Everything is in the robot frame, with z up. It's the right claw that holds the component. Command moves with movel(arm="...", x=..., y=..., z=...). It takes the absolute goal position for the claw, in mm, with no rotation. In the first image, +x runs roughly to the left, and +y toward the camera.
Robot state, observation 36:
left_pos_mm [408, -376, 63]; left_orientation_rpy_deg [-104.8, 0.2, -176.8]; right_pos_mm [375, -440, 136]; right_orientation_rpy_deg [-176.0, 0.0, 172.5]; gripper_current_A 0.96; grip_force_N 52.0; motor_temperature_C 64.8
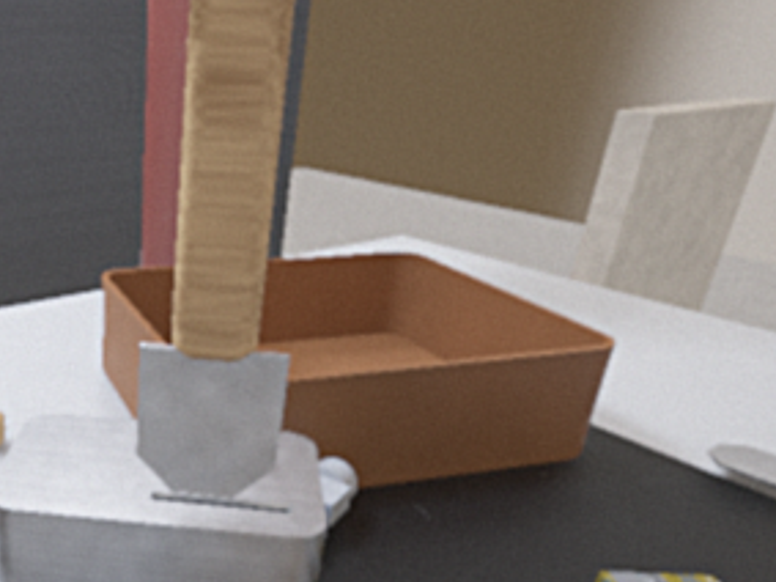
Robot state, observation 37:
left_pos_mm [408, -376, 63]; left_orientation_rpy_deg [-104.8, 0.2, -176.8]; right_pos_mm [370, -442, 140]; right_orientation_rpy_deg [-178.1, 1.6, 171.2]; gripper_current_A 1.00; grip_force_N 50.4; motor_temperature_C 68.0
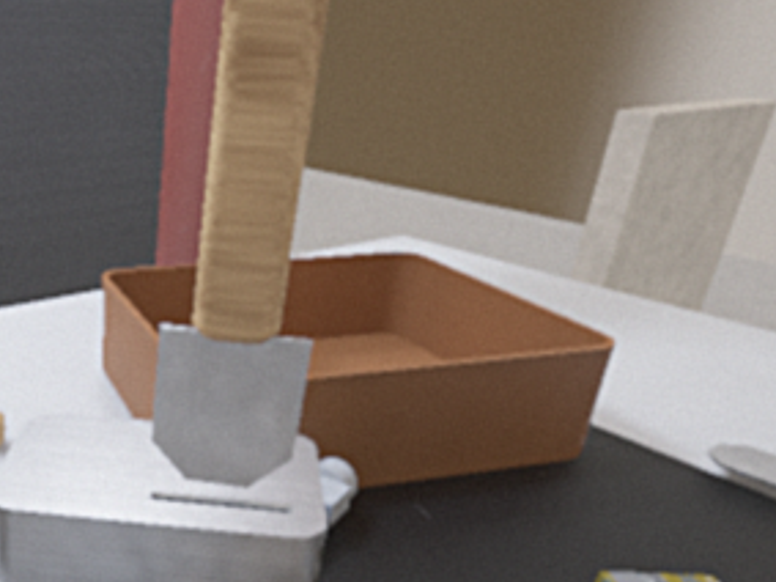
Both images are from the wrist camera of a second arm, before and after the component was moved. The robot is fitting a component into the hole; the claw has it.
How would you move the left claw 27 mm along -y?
movel(arm="left", x=408, y=-403, z=63)
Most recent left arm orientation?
[-104.8, 0.2, -176.8]
